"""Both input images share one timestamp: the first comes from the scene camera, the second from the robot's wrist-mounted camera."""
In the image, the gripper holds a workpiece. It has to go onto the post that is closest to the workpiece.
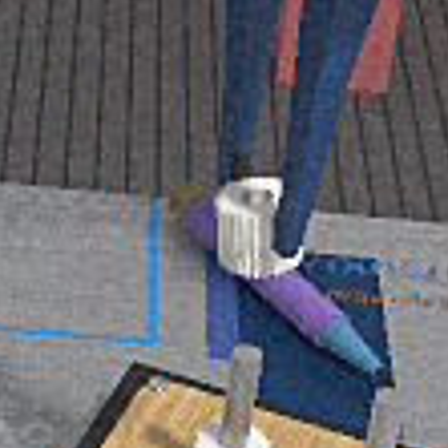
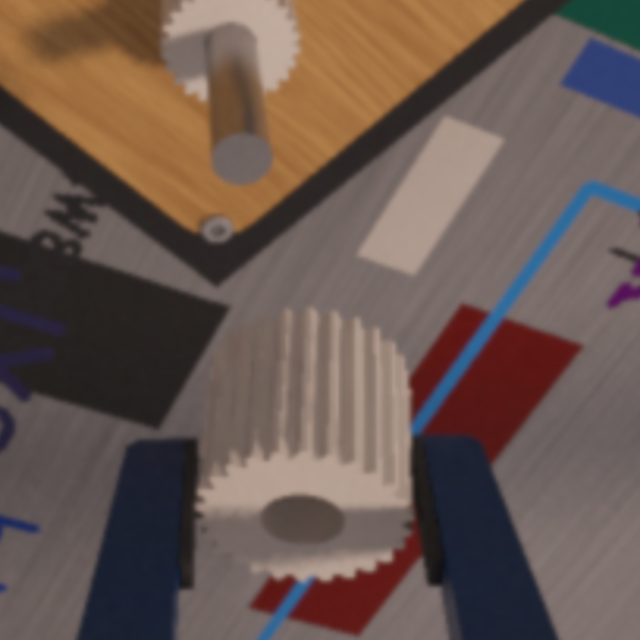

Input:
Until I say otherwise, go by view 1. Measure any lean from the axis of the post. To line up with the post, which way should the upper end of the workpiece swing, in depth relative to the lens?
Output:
Toward the lens
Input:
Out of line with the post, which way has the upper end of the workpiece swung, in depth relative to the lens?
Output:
Away from the lens
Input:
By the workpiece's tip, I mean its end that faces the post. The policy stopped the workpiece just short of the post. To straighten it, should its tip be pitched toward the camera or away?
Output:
Its tip should be pitched away from the camera.
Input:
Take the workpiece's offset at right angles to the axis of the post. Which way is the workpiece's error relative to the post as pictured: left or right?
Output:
Left
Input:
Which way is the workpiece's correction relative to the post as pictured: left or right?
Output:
Right
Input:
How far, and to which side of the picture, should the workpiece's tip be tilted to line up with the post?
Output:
10° to the left
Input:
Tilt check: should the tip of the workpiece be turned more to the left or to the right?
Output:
left
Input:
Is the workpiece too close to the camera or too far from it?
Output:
Too close
